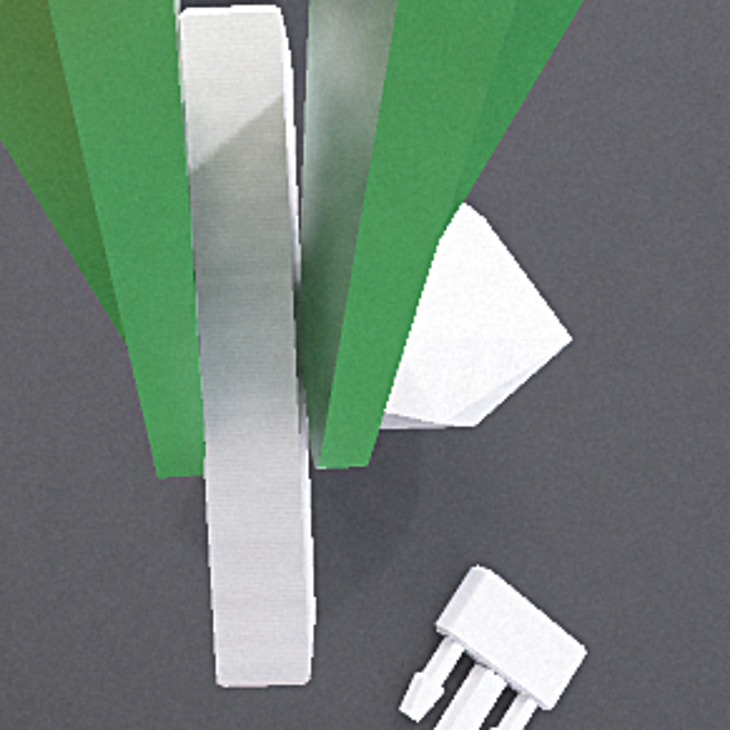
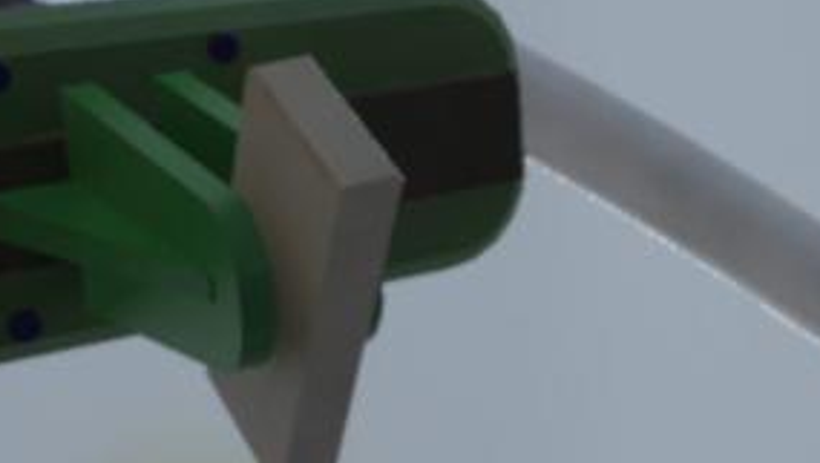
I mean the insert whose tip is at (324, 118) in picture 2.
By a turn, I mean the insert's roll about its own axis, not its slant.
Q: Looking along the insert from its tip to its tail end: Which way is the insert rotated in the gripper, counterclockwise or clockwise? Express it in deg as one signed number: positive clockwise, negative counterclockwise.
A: -6
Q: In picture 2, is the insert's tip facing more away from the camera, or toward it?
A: toward
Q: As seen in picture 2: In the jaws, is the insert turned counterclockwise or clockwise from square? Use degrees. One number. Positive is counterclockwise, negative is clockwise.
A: 6
